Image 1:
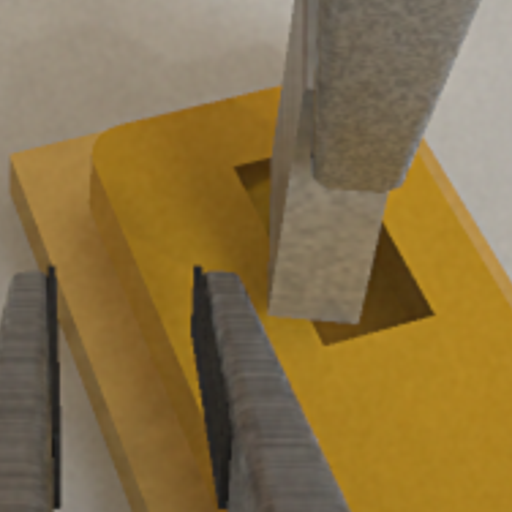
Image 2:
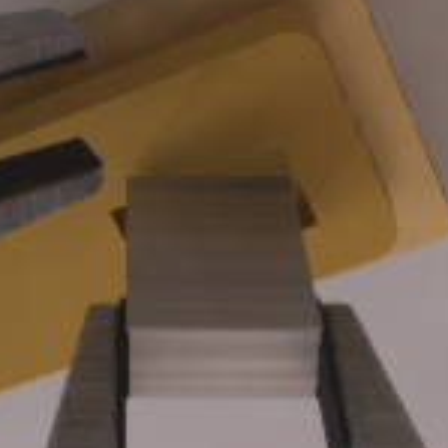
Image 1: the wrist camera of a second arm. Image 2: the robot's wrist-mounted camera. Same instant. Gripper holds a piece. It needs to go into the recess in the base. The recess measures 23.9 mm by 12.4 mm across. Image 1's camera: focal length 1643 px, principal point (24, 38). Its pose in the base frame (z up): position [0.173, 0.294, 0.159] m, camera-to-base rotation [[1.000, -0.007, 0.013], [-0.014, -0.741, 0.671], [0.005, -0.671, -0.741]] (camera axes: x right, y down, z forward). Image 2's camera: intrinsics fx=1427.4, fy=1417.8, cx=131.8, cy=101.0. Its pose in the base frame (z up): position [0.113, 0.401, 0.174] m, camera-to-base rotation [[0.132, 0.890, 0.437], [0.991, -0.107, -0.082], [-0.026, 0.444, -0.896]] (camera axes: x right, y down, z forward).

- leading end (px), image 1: (312, 240)
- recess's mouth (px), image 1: (330, 238)
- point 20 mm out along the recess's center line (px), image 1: (360, 118)
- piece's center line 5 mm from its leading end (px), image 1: (317, 210)
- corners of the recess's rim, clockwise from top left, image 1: (233, 166), (336, 140), (435, 315), (323, 346)
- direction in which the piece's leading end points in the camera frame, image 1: [0.02, 0.69, 0.72]
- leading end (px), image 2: (207, 206)
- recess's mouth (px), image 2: (213, 218)
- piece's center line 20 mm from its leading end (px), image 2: (216, 291)
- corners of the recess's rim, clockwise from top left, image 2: (109, 211), (282, 146), (318, 224), (148, 285)
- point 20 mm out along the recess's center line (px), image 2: (218, 306)
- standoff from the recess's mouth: 1 mm
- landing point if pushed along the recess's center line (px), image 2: (207, 204)
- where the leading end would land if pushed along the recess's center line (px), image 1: (311, 242)

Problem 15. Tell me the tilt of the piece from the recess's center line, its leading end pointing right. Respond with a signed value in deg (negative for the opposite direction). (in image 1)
1.7

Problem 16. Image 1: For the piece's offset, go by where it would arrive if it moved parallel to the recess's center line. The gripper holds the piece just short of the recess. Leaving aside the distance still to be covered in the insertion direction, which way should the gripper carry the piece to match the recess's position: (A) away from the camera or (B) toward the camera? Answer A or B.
A

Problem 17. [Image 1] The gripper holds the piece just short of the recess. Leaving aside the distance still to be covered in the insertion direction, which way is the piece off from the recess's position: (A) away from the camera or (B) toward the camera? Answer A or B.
B

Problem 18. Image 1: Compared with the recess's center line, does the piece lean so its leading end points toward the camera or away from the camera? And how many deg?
1.2° toward

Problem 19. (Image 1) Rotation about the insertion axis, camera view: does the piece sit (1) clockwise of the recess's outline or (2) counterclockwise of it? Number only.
1

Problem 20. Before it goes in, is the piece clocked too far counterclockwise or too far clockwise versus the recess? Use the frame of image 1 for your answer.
clockwise

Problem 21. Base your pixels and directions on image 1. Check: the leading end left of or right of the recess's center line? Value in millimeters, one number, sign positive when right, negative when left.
-2

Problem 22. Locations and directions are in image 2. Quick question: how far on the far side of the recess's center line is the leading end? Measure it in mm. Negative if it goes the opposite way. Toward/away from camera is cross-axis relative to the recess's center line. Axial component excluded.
-2

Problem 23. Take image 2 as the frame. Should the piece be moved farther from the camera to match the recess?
Yes
